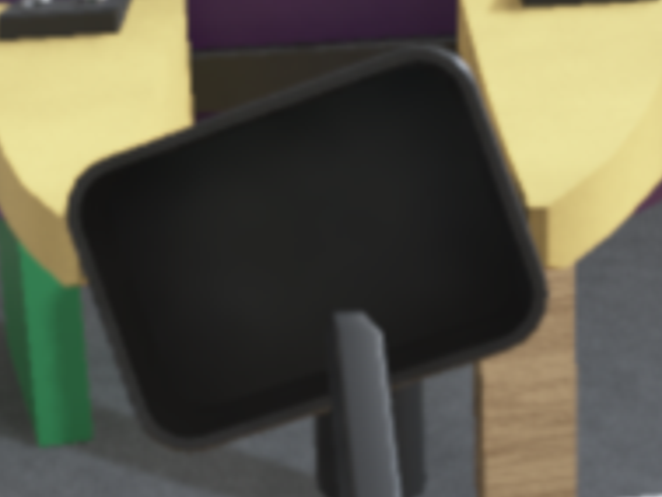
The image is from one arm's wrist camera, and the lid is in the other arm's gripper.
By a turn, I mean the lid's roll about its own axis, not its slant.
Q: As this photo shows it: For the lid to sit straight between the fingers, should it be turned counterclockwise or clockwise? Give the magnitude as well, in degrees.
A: 17° clockwise
